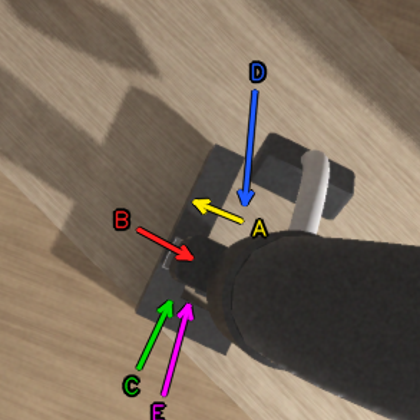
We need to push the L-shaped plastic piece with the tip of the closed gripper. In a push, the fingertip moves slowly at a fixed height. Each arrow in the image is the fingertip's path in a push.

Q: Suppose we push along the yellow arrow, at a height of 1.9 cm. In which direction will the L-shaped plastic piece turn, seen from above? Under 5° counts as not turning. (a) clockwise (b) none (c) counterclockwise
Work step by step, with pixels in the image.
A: The push goes from [241, 221] to [195, 202].
In the image, it goes mostly left.
The center of mass is at [191, 259].
The push's line passes above the center of mass.
Pushing left, above the center of mass, turns it counterclockwise.
Answer: c
